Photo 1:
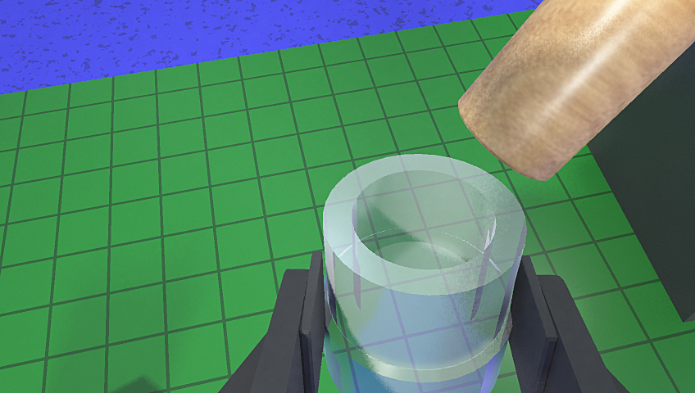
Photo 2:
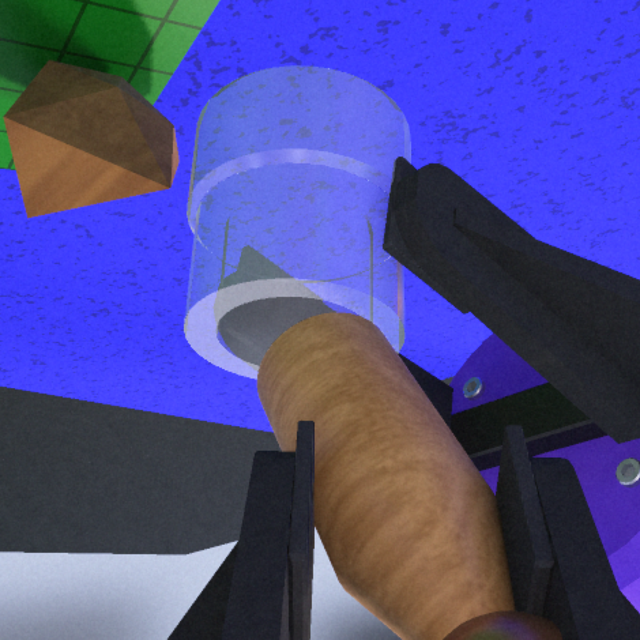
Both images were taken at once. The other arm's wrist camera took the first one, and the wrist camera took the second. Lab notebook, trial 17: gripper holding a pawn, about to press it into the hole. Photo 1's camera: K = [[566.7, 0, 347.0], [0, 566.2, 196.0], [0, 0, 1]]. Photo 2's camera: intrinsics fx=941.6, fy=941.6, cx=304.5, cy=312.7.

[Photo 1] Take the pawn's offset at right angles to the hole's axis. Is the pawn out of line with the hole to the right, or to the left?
right
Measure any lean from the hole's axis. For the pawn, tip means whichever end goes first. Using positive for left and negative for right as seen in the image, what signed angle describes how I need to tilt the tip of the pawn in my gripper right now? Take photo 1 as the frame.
-32°
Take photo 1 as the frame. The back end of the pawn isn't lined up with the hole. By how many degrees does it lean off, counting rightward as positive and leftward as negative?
+32°
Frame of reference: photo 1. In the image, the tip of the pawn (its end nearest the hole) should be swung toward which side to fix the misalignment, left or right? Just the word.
right
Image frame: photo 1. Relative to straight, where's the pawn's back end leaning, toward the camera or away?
It's leaning away from the camera.
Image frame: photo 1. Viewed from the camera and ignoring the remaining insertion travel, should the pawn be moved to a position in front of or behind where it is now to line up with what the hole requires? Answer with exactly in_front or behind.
in_front
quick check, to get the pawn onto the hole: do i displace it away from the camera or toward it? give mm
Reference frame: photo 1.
toward the camera, 7.1 mm
